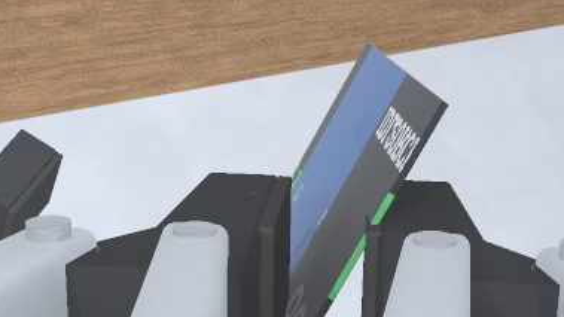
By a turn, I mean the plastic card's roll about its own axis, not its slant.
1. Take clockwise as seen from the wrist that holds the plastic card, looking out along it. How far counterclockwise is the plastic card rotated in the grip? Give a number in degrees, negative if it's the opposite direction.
-28

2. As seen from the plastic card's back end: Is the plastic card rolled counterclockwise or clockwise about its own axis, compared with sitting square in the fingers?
clockwise

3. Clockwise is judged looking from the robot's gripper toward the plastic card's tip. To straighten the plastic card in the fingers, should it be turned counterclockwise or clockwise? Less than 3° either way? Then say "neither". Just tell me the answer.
counterclockwise
